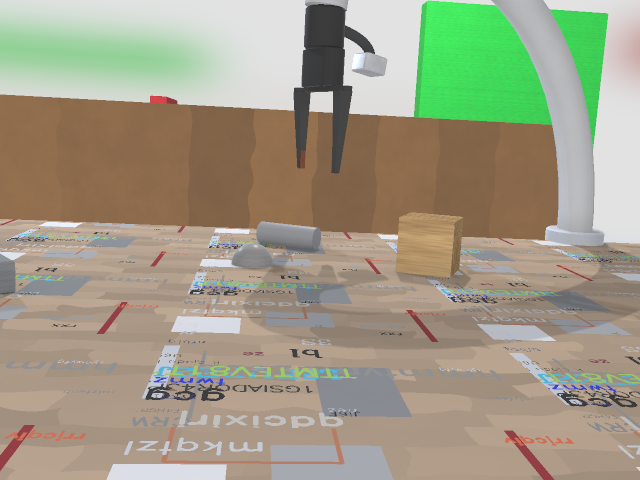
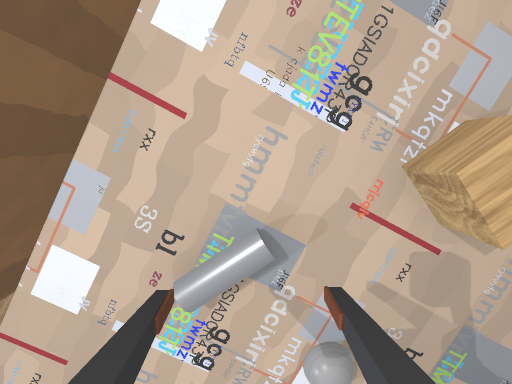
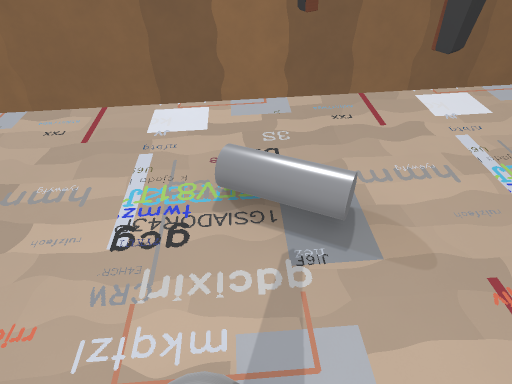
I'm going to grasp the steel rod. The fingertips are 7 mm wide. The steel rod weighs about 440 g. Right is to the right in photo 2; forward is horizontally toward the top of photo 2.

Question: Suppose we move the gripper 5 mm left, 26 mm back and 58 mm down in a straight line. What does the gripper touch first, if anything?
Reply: Nothing
